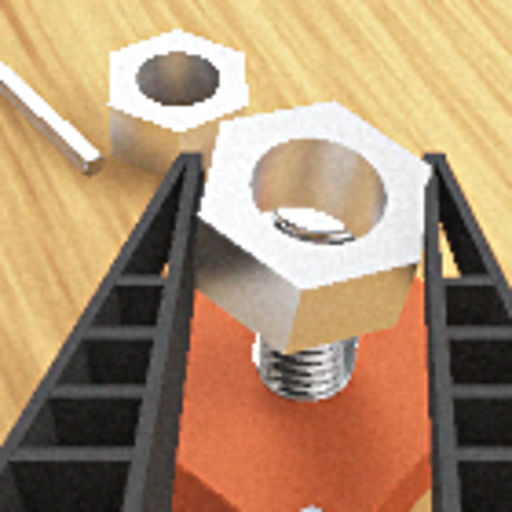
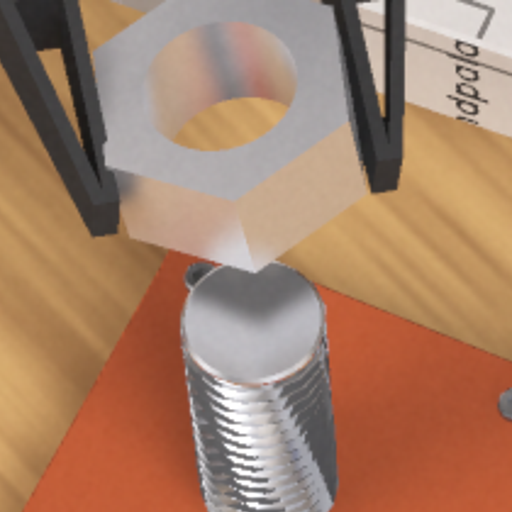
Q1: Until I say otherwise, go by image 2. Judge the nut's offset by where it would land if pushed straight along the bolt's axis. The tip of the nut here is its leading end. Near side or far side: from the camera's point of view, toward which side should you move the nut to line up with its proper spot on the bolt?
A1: Near side

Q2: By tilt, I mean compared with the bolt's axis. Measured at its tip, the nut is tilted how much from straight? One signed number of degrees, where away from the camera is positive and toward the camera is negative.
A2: -4°

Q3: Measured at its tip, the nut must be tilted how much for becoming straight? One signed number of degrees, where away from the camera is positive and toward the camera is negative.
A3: +4°

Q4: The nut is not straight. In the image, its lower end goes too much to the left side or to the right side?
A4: right

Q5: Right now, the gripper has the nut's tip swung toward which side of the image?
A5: Right

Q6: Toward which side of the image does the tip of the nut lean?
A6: Right
